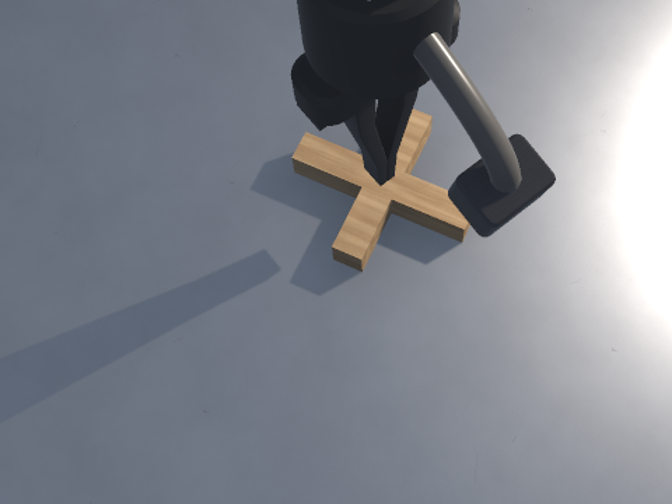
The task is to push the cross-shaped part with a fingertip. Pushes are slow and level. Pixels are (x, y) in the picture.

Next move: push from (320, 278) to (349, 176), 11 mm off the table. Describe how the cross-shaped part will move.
It slides, and turns clockwise by about 30° (seen from above).
